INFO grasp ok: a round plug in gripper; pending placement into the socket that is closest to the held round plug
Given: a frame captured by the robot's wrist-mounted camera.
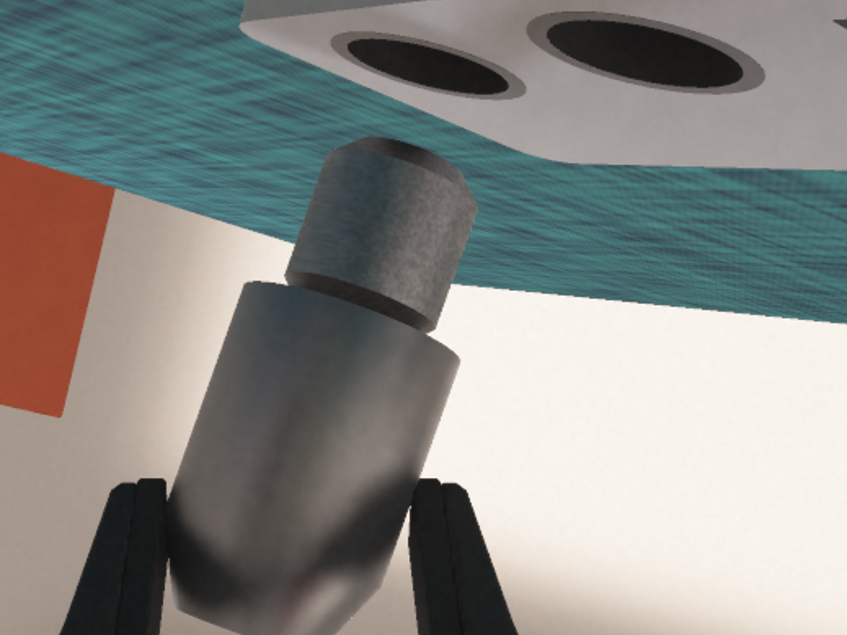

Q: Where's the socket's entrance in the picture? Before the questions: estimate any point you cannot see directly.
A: (427, 67)
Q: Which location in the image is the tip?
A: (409, 161)
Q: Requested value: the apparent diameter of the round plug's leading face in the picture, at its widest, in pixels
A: 112
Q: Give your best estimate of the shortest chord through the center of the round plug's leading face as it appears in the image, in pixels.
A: 32
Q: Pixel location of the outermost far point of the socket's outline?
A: (423, 84)
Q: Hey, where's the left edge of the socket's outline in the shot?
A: (347, 46)
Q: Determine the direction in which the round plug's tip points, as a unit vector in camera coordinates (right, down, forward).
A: [0.33, -0.94, -0.01]
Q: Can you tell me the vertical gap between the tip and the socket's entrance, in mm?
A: 7.9
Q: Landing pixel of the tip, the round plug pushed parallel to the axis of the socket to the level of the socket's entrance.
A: (435, 62)
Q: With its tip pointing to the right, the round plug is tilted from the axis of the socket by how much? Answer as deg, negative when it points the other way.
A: 5
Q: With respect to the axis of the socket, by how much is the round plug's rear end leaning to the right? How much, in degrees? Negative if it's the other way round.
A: -5
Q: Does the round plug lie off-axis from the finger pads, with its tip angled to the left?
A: no
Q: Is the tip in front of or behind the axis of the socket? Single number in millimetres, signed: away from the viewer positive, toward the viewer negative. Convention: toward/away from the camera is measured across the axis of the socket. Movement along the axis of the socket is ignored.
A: -2.1
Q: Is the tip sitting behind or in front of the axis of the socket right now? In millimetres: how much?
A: 2.1 mm in front
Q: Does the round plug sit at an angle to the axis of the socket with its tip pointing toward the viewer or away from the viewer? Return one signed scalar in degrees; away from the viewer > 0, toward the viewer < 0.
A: 7
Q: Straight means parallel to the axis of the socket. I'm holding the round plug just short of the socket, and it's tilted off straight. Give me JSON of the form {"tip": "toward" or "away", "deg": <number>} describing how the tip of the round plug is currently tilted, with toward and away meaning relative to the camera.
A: {"tip": "away", "deg": 7}
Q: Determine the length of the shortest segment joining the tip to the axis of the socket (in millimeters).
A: 2.2
